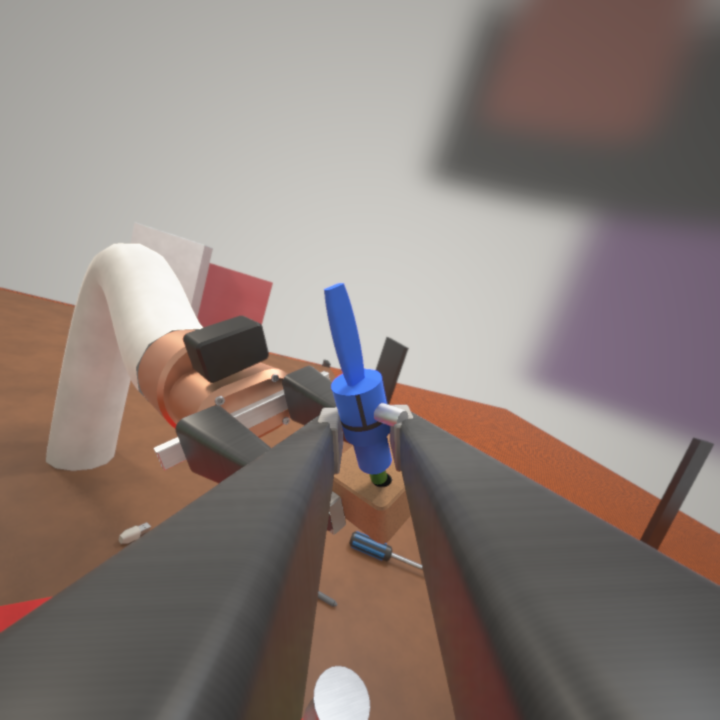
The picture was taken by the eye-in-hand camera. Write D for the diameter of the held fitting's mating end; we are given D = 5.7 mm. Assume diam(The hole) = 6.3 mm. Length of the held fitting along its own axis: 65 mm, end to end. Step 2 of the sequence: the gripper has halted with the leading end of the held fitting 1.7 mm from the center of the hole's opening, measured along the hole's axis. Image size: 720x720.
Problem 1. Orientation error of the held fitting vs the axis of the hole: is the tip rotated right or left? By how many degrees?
right, 9°
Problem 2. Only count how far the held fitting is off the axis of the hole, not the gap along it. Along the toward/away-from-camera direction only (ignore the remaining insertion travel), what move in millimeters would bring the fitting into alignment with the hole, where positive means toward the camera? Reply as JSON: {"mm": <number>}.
{"mm": -0.9}
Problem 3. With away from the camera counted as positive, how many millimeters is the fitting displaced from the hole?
-0.9 mm
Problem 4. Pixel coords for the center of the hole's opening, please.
(381, 479)
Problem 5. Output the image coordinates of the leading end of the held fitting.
(378, 477)
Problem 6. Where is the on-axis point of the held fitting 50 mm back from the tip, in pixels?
(346, 340)
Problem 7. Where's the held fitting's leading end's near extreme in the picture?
(378, 484)
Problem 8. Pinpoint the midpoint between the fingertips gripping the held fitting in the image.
(365, 425)
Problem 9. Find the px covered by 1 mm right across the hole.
3.0
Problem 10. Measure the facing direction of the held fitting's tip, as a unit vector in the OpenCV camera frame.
[0.19, 0.89, 0.42]
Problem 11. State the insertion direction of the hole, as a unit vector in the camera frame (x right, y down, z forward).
[0.04, 0.90, 0.43]
